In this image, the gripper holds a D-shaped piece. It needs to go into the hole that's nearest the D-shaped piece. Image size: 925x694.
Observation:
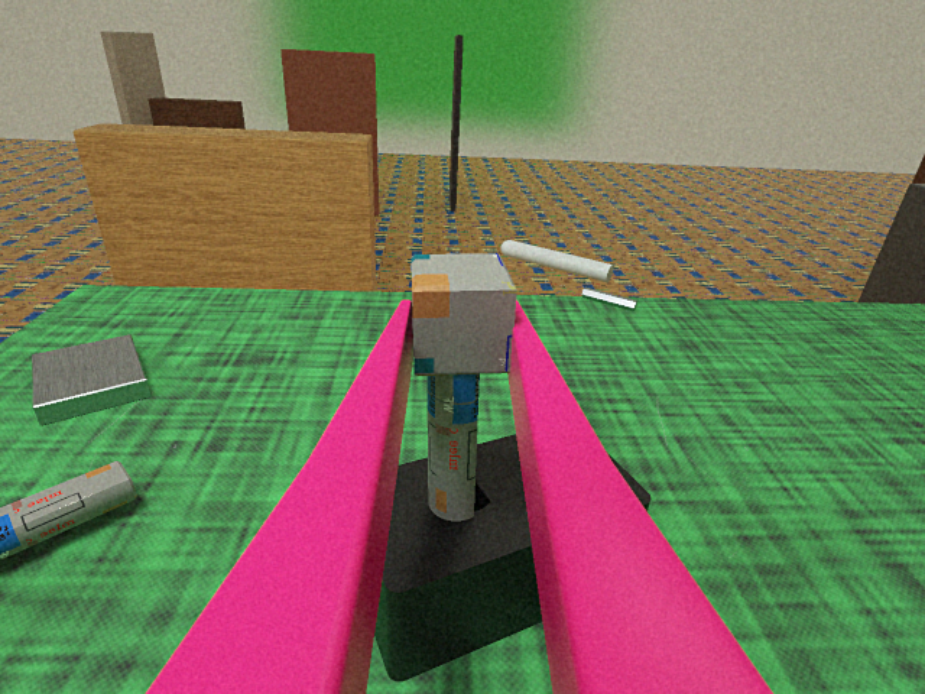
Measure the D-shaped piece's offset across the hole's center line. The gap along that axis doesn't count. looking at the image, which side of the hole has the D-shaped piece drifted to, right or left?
left

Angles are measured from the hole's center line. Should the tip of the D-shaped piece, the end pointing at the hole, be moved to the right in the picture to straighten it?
No

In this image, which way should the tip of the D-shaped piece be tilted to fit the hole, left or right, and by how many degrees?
Left, 1.7 degrees

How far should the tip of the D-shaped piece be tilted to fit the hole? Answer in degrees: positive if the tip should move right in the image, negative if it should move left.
-1.7°

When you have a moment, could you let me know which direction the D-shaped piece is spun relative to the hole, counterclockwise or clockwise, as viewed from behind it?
Clockwise

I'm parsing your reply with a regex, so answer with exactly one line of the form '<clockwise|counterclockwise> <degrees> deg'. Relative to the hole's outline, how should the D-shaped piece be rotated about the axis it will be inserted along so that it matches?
counterclockwise 19.5 deg

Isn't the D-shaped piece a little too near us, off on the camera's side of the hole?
Yes

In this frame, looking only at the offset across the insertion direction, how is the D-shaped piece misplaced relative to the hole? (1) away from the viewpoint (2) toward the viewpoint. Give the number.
2

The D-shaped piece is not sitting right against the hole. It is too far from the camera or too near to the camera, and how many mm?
Too near to the camera, by 5.6 mm.
